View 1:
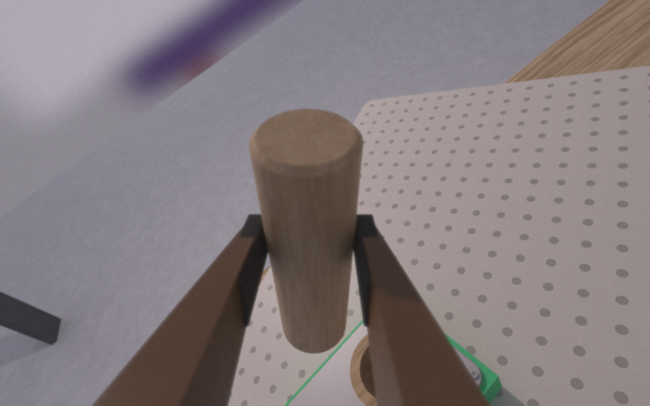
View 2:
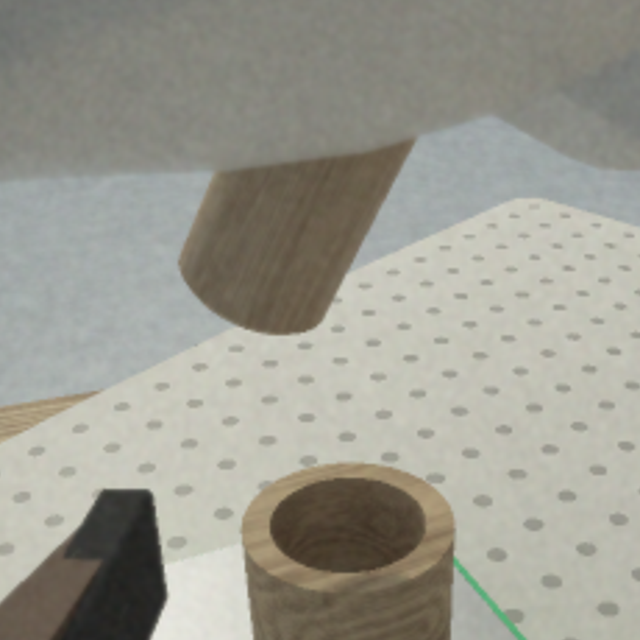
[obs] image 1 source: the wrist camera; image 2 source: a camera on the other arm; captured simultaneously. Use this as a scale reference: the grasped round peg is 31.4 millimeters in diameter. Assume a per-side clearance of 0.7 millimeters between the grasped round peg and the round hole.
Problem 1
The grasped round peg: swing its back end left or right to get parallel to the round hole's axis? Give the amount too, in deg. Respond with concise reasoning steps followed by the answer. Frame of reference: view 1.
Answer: Tip at (314, 323)
50 mm back along its center line: (311, 263)
If it were straight, that would be at (258, 272)
The difference has a component of 48.6 px right
At about 2.27 px/mm, that's 48.6 / 2.27 = 21.4 mm
Its back end leans asin(21.4 / 50) = 25° that way, so its tip points left
Final answer: left, 25°
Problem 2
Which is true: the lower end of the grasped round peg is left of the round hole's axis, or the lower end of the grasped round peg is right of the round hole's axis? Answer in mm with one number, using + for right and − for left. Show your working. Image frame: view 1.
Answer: Tip at (314, 323), round hole at (388, 367)
Gap along the axis ≈ 46.0 mm
Pushed straight in, it lands at (349, 354)
Its miss has a component of 37.0 px left
Scale that way ≈ 1.7 px/mm
Offset = 37.0 / 1.7 = 21.8 mm
Final answer: -21.8
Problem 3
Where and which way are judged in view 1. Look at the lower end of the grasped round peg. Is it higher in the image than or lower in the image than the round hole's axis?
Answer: higher
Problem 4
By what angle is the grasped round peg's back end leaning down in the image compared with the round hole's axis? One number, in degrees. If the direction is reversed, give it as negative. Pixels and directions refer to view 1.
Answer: -1
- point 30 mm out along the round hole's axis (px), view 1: (368, 347)
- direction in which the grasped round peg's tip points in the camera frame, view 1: [0.00, 0.72, 0.70]
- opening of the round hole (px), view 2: (347, 522)
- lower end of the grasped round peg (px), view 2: (249, 291)
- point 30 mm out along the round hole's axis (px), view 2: (344, 397)
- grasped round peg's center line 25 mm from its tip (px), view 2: (298, 186)
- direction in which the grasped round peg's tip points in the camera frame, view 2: [-0.46, 0.72, 0.52]
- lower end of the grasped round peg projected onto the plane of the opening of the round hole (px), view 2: (263, 483)
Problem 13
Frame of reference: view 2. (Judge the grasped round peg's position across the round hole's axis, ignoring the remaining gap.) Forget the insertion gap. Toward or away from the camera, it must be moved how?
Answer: Toward the camera
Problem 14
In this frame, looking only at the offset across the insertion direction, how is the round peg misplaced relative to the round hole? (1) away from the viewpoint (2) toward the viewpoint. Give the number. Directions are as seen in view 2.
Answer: 1
